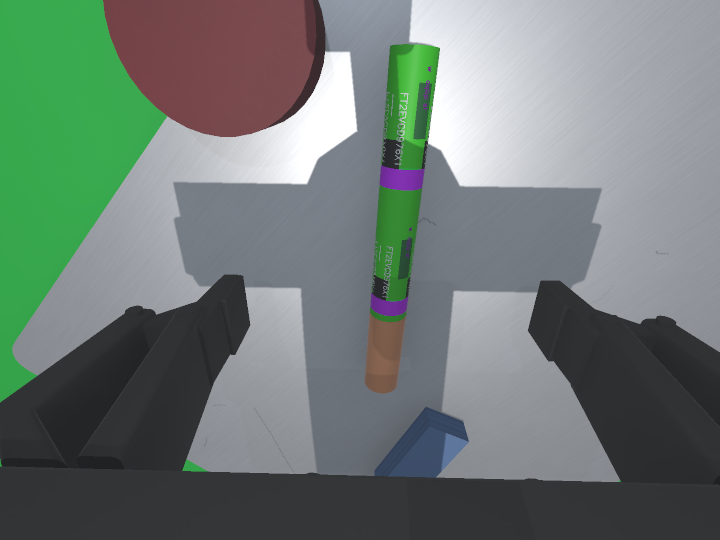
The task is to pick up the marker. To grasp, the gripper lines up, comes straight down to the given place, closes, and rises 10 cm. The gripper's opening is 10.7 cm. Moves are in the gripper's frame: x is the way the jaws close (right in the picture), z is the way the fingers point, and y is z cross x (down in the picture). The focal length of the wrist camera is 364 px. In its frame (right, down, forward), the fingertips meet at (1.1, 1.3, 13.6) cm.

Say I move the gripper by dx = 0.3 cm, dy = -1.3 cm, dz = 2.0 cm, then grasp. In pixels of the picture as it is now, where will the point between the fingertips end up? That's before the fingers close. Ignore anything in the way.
(396, 249)

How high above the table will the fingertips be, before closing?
0.7 cm

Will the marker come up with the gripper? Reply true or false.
true
